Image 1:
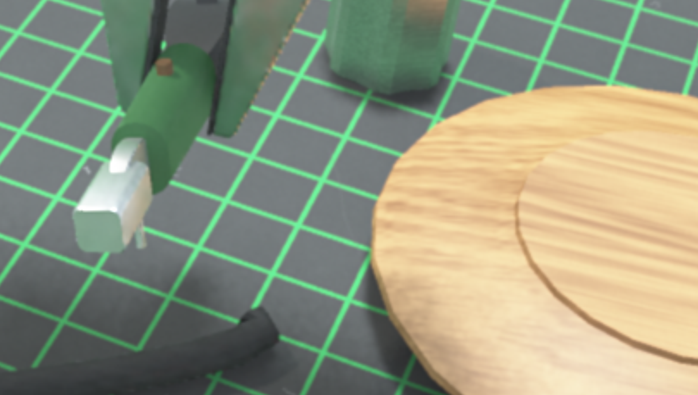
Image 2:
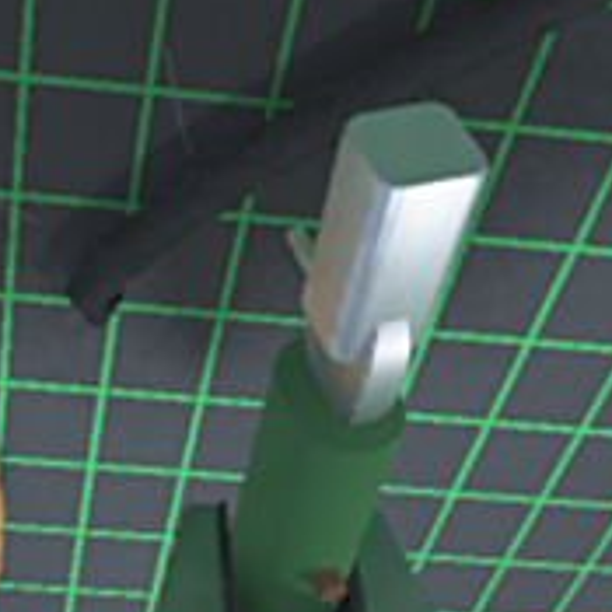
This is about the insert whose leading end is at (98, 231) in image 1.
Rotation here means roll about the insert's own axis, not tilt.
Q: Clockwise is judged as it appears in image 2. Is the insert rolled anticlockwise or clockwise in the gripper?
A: Anticlockwise
